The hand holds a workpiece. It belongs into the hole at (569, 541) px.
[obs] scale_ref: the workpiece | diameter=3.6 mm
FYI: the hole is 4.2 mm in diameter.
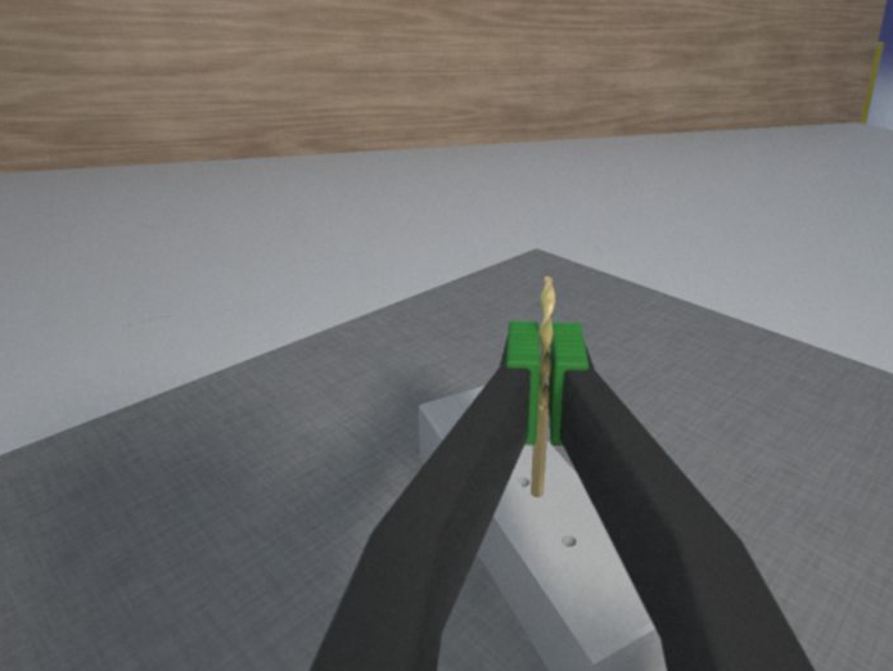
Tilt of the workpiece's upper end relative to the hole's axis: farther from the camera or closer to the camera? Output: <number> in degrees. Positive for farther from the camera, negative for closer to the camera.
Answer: 0
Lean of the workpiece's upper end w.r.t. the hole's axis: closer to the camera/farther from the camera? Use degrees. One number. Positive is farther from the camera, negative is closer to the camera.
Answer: 0
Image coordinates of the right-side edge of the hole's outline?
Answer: [576, 541]
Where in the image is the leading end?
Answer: [537, 493]
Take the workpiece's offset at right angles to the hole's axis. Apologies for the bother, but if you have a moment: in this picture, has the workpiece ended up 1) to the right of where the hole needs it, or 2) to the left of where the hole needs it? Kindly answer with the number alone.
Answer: 2
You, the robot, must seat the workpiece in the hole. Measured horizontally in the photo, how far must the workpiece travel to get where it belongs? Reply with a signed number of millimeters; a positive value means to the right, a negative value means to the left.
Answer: +10 mm
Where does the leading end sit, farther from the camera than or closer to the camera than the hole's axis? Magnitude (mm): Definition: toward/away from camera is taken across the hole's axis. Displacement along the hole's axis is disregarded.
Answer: closer, 6 mm
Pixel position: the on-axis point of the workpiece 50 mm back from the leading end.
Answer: [546, 325]
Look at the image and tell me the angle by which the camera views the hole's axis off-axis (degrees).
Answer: 44°
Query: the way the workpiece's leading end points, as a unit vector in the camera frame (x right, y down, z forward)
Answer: [-0.04, 0.95, 0.32]
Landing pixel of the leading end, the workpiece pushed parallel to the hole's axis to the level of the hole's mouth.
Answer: [533, 554]
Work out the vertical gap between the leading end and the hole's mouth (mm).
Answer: 21 mm
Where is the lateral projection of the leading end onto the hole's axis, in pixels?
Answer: [573, 481]
